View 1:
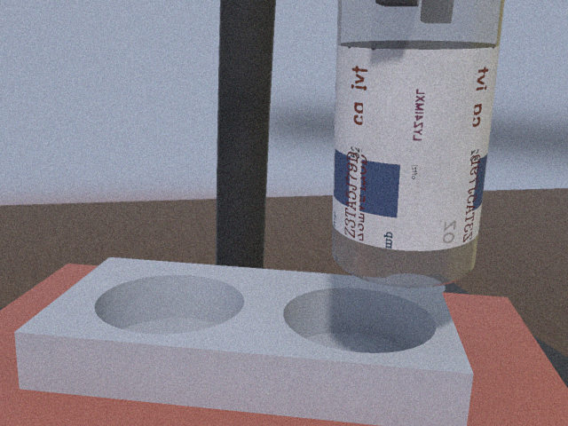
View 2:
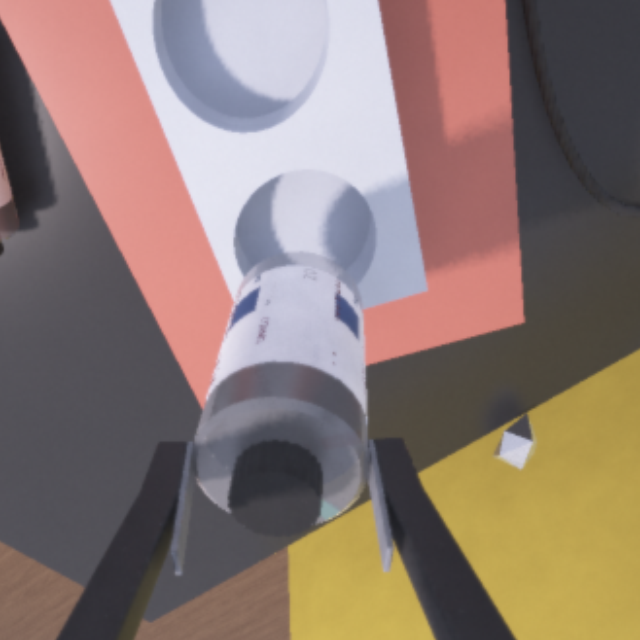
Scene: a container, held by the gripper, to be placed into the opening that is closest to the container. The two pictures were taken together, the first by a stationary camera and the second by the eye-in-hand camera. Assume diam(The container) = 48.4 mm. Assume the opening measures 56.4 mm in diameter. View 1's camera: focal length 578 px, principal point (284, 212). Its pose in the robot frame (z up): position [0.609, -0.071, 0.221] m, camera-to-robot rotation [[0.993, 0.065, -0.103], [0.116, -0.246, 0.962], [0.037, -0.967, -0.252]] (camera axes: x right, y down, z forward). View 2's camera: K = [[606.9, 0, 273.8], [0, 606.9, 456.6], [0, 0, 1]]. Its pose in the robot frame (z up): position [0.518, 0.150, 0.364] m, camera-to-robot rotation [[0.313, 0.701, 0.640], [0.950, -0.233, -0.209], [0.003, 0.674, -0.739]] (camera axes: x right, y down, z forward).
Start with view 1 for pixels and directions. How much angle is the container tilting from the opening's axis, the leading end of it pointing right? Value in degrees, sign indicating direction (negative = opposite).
1.5

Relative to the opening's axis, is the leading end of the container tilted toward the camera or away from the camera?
away

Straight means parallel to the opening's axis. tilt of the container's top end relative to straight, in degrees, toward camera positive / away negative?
+5.1°

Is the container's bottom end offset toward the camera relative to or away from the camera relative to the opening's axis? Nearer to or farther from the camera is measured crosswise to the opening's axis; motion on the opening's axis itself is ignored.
toward

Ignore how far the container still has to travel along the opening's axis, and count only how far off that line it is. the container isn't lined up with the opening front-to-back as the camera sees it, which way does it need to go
back, away from the camera

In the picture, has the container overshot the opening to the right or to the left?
It has overshot to the right.

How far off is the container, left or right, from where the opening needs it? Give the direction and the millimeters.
13 mm right
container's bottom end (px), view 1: (401, 259)
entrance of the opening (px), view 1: (358, 316)
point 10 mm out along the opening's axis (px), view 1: (360, 291)
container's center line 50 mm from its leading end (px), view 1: (411, 115)
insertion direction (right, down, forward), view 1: [-0.04, 0.97, 0.25]
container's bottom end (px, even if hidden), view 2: (298, 310)
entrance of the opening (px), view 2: (304, 244)
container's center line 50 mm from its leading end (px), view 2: (289, 387)
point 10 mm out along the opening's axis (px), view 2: (306, 255)
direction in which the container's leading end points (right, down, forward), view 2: [0.09, -0.67, 0.74]
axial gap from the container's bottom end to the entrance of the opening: 26 mm
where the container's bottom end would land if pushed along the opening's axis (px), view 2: (296, 279)
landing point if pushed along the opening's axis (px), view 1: (395, 328)
